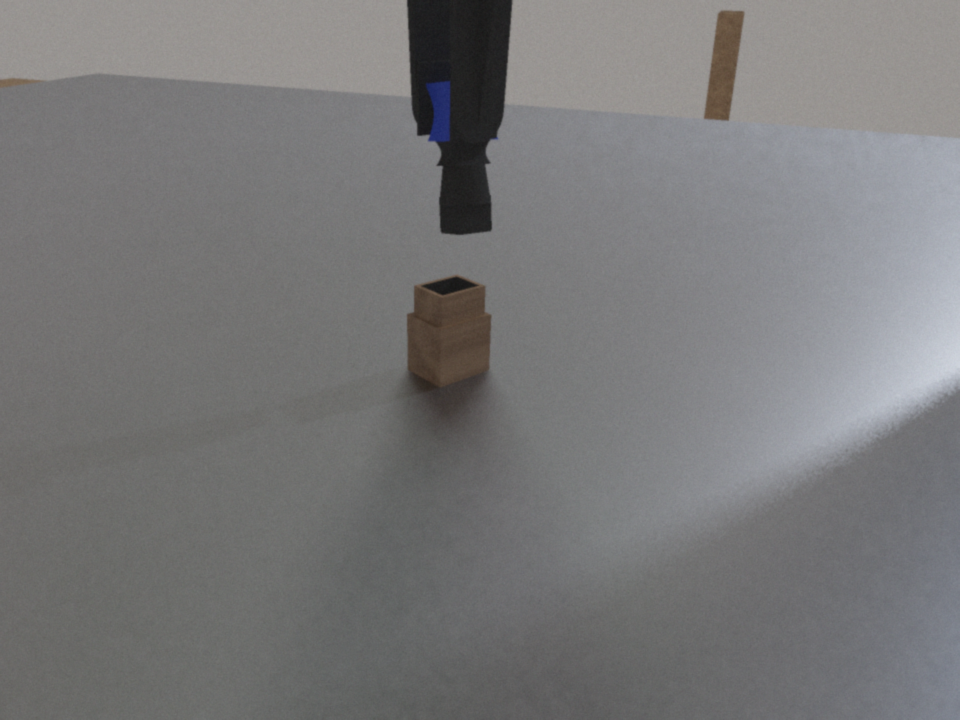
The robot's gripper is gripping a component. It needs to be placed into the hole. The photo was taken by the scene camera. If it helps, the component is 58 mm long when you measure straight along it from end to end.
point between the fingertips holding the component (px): (457, 136)
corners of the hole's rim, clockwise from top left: (420, 285), (456, 276), (479, 285), (442, 295)
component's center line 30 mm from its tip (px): (463, 156)
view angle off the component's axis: 84°
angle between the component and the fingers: 11°
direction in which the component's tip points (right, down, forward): [0.03, 0.97, 0.25]
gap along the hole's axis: 21.0 mm
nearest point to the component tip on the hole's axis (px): (450, 236)
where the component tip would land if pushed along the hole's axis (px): (465, 281)
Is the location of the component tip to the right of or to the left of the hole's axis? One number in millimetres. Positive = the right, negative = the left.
+6.2
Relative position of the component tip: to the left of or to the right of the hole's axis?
right
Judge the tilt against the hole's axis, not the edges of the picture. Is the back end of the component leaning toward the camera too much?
No
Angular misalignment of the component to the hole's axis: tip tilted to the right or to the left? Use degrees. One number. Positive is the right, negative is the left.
+3
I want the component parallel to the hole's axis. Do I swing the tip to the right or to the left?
left
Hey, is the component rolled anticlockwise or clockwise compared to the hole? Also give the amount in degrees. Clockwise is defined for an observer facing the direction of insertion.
0°
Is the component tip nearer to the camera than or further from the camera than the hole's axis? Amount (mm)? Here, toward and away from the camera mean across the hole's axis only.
further, 5.9 mm
